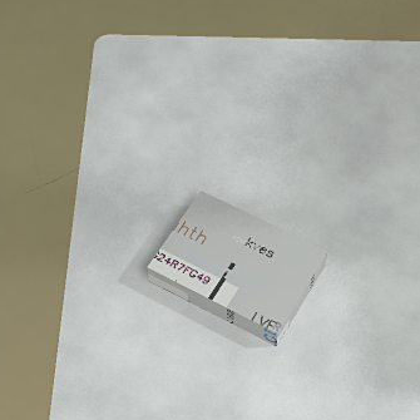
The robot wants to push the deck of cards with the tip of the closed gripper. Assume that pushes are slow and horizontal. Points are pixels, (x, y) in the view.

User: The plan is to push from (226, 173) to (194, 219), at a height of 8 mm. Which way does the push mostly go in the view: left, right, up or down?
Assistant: down

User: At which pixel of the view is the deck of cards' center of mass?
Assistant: (237, 266)

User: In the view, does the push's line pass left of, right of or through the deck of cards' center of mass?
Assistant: Left of it

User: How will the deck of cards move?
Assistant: It slides, and turns counterclockwise by about 20° (seen from above).
